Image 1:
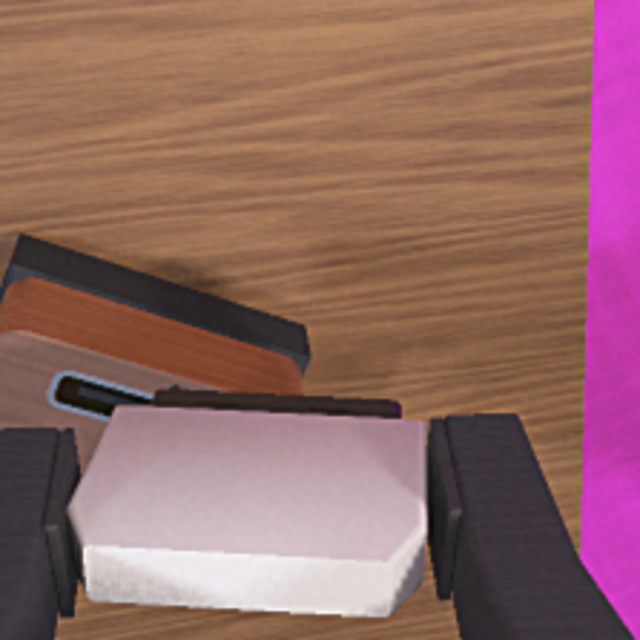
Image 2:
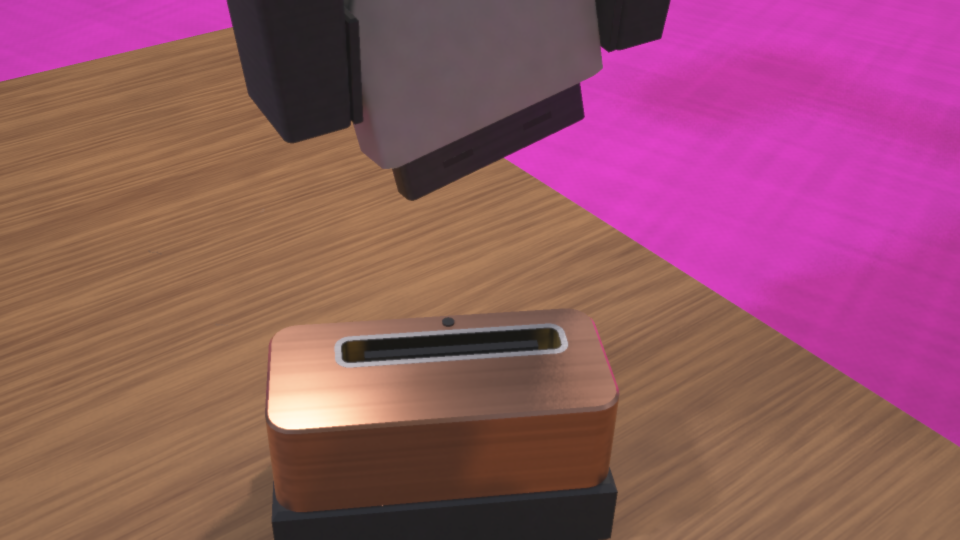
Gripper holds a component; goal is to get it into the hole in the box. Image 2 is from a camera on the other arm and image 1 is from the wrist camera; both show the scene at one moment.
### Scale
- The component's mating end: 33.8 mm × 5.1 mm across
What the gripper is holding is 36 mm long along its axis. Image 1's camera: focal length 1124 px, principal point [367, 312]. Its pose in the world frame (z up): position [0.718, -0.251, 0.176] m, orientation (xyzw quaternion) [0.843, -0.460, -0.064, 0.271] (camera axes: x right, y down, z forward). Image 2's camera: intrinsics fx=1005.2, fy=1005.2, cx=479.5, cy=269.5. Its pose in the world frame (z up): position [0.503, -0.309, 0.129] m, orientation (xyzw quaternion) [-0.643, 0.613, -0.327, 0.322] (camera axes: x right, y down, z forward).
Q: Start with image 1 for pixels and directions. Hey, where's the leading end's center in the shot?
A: [277, 409]

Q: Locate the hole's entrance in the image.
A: [162, 417]

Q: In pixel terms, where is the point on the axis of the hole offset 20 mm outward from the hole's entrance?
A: [160, 500]

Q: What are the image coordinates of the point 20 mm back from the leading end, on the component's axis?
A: [257, 495]

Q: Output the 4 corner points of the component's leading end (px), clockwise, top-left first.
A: [154, 386], [402, 399], [400, 431], [156, 419]

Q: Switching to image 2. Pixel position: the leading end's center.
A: [493, 153]

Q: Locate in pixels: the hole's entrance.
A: [452, 345]

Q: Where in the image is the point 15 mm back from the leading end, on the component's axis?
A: [476, 69]

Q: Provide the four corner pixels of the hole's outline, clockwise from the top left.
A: [340, 341], [556, 327], [563, 348], [341, 364]

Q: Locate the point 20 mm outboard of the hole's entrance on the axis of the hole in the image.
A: [453, 237]

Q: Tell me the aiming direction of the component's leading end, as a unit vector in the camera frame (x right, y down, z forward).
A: [0.18, 0.78, 0.59]

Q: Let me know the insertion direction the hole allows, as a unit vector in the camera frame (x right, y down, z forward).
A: [-0.03, 0.82, 0.58]

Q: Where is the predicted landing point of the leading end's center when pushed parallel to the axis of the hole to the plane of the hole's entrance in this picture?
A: [489, 263]

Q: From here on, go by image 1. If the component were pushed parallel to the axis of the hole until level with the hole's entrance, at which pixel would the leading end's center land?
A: [267, 326]

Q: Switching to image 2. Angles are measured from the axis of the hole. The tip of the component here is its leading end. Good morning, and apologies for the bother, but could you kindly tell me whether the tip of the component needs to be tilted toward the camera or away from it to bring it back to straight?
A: Toward

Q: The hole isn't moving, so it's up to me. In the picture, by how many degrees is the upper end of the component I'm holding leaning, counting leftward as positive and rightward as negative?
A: 11.9°

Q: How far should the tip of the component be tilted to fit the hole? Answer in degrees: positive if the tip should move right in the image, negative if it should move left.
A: -11.9°

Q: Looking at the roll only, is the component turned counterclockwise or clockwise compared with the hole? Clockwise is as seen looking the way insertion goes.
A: counterclockwise

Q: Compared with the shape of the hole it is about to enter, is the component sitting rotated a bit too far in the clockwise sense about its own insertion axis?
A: No

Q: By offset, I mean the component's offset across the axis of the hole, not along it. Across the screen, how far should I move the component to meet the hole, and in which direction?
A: 5.8 mm to the left

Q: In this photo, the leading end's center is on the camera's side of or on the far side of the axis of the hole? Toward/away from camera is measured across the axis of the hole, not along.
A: far side

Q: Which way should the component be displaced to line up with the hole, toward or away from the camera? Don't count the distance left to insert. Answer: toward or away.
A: toward

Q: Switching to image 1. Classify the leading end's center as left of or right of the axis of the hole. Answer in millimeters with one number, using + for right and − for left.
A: 16.7

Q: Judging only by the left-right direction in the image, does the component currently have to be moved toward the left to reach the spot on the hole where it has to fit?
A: Yes

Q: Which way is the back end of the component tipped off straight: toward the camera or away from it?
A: The back end is tipped toward the camera.

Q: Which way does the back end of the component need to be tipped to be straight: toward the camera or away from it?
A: The back end needs to be tipped away from the camera.

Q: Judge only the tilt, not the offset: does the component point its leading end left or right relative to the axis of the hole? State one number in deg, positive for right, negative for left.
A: 11.0
